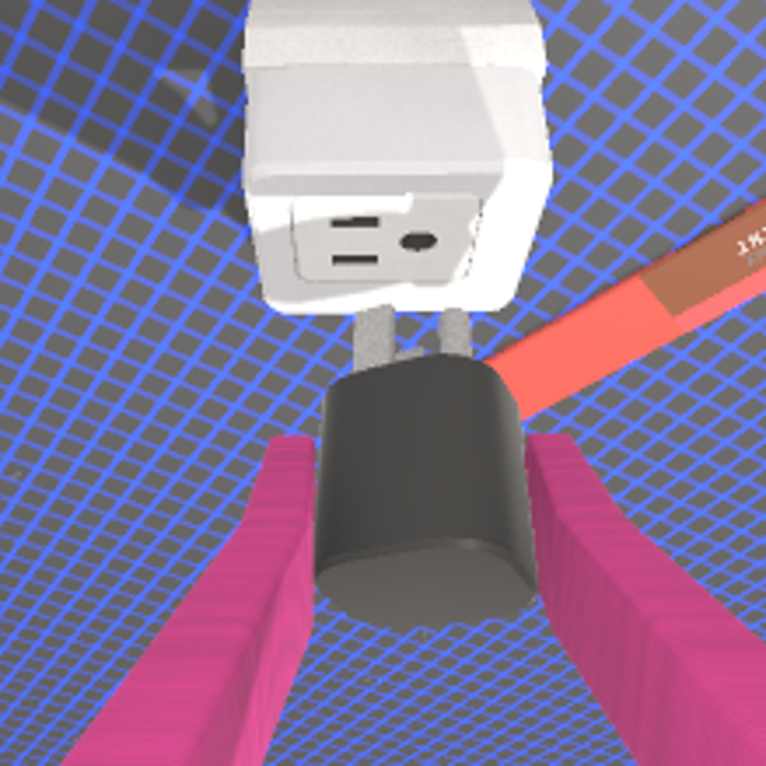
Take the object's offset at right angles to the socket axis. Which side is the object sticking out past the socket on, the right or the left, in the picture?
right
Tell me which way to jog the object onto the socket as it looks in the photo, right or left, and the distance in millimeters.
Left, 5.3 millimeters
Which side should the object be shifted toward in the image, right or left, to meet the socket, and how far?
Left, 5.3 mm
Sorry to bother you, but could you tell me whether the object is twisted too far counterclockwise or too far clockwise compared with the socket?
Counterclockwise
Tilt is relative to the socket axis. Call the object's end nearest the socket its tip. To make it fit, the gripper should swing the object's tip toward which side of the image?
Left
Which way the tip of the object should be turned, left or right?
It should be turned to the left.
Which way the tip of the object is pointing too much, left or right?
It points too much to the right.
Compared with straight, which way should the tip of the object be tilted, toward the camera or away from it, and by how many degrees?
Toward the camera, 12°
